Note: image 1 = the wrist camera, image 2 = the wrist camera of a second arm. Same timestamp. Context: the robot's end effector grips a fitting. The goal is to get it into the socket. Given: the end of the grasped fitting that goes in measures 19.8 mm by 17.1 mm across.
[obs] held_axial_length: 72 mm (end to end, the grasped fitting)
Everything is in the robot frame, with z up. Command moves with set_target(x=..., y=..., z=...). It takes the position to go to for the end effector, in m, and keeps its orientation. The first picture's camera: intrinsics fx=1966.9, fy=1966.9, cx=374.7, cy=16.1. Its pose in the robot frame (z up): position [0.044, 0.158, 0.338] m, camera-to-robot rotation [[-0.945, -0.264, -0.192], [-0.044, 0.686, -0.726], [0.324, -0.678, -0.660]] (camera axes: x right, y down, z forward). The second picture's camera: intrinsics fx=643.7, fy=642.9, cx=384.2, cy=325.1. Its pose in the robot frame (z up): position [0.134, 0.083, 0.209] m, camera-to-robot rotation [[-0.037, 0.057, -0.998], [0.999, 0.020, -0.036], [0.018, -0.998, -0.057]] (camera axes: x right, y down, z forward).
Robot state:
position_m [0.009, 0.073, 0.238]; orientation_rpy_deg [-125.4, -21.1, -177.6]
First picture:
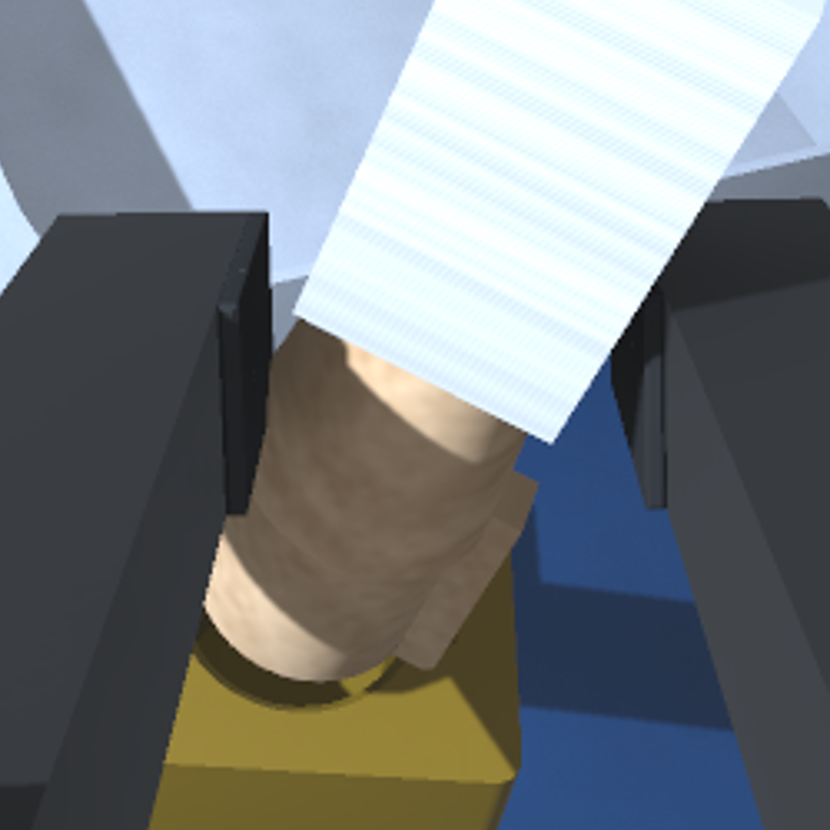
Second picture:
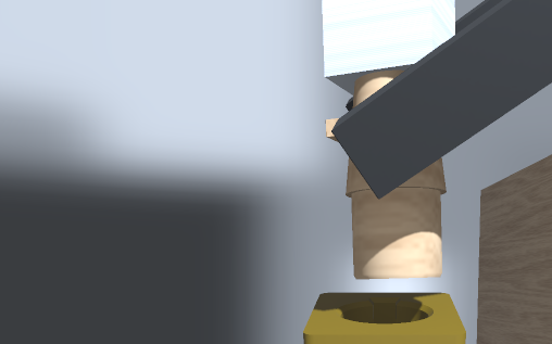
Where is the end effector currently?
[0.009, 0.073, 0.238]
